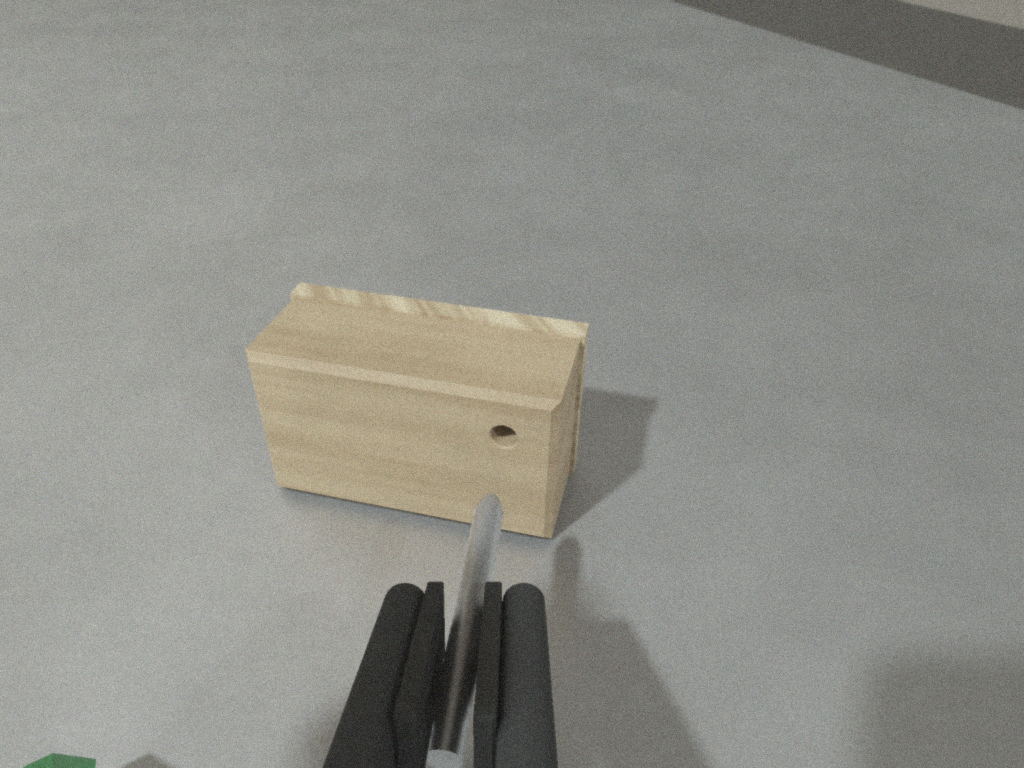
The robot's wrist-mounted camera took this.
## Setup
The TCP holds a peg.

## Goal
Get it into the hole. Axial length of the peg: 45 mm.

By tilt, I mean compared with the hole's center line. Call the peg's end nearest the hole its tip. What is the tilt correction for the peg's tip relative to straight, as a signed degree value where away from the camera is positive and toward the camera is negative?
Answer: -2.1°

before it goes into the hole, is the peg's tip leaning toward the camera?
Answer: no

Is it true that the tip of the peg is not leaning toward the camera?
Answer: Yes

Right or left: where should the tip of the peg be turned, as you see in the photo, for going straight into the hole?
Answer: right

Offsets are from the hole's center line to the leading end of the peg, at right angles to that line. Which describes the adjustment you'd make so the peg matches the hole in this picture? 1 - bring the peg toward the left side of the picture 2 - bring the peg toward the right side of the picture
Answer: 1

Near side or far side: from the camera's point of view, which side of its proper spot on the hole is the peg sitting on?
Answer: Near side
